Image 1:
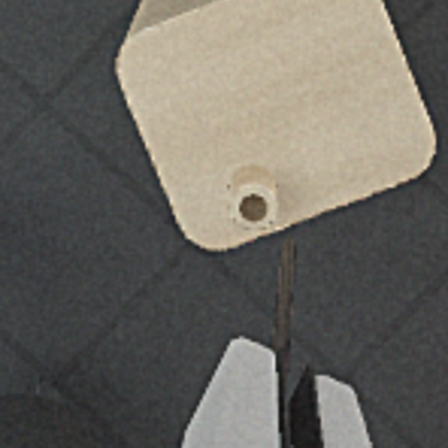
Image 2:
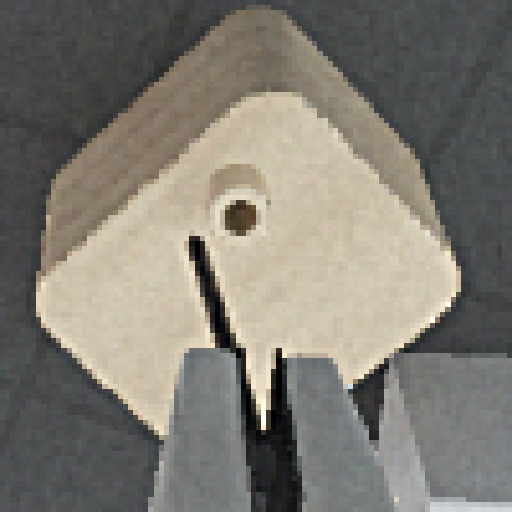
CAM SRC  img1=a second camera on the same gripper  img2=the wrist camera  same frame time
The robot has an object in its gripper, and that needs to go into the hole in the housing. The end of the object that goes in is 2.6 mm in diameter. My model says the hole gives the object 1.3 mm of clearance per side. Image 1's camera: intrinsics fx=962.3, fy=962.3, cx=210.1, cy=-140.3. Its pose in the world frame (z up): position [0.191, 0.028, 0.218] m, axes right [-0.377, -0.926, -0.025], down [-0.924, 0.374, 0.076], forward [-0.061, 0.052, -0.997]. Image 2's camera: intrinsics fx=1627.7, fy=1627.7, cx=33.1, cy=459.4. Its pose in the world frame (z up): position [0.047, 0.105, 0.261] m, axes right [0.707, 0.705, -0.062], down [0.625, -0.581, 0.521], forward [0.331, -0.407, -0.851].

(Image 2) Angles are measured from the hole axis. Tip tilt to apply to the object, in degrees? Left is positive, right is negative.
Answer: -6°

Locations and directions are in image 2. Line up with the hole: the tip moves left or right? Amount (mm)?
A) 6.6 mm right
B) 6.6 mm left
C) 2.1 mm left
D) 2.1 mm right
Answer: A
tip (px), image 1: x=289, y=238
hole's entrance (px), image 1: x=253, y=208
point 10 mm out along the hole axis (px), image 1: x=254, y=234
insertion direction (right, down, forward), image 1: [0.03, -0.08, 1.00]
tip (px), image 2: x=192, y=234
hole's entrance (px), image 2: x=240, y=217
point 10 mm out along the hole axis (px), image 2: x=243, y=247
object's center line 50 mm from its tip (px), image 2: x=248, y=417
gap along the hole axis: 5.9 mm
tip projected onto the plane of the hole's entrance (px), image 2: x=191, y=216
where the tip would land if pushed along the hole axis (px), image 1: x=287, y=222

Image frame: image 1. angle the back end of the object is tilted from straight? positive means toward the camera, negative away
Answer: +2°
